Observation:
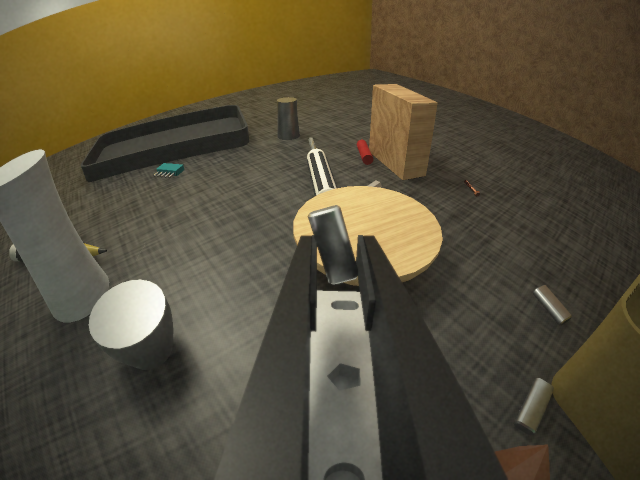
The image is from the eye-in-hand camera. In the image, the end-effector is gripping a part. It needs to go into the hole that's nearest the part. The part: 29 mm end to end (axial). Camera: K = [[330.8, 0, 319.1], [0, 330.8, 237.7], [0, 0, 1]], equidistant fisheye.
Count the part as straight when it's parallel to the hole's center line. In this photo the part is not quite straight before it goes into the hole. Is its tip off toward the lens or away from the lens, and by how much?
Toward the lens, 10°
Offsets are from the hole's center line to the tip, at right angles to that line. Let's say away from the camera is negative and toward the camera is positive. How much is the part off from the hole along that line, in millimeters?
+10.8 mm
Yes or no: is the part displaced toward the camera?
Yes
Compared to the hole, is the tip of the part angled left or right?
Right.
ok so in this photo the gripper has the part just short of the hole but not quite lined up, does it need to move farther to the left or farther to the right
farther to the right
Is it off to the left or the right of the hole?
left
